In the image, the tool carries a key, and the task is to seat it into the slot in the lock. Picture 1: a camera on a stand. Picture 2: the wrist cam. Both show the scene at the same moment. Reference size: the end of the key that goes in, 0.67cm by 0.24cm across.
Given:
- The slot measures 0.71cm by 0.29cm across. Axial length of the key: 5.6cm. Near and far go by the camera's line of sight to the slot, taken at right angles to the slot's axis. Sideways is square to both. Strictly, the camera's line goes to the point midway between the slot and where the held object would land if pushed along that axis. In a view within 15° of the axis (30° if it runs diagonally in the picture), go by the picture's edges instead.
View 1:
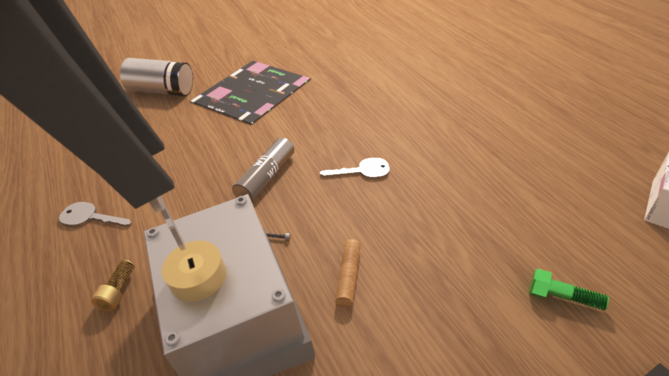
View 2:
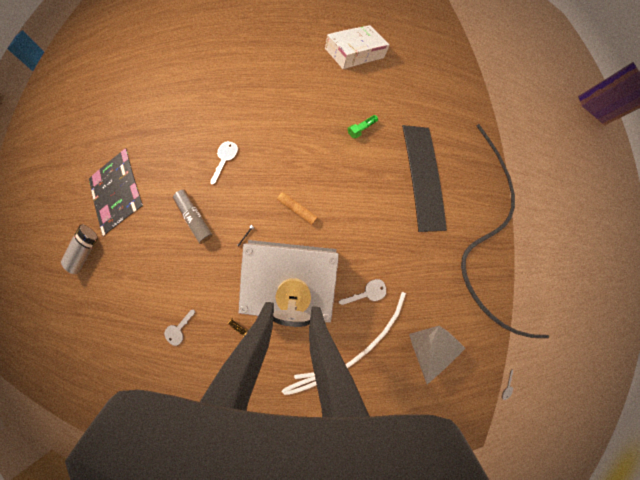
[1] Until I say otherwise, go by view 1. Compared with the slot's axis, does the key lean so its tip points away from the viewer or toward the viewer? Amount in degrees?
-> 0°
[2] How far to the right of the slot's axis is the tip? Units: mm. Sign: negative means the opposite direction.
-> 0
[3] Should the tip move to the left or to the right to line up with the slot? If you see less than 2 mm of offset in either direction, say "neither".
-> neither
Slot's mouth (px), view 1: [191, 263]
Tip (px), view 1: [183, 248]
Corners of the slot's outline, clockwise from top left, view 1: [187, 259], [192, 257], [195, 267], [189, 269]
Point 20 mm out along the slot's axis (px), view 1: [178, 237]
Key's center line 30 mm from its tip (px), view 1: [161, 206]
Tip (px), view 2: [292, 301]
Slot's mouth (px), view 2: [293, 297]
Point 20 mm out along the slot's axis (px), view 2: [292, 303]
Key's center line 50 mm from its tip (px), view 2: [291, 320]
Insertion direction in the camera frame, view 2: [-0.08, 0.00, 1.00]
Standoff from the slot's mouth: 12 mm
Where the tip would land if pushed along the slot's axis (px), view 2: [293, 297]
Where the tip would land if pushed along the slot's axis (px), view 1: [190, 263]
